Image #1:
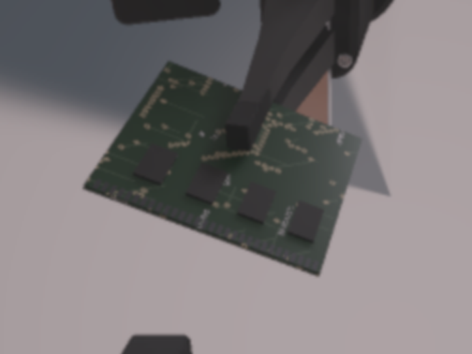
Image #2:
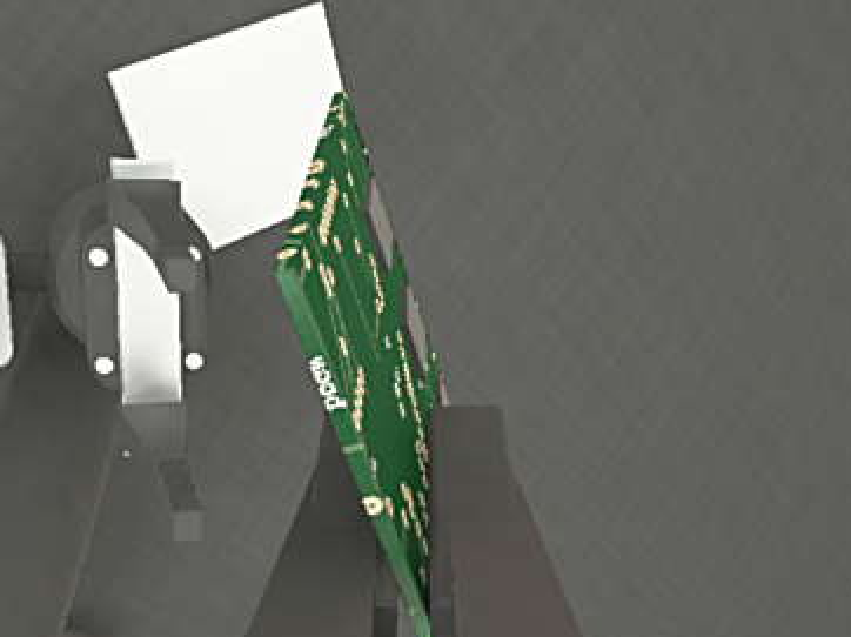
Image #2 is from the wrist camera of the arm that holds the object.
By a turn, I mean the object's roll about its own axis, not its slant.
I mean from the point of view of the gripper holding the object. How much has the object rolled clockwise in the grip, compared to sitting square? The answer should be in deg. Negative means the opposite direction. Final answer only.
-17
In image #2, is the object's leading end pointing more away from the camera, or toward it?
away
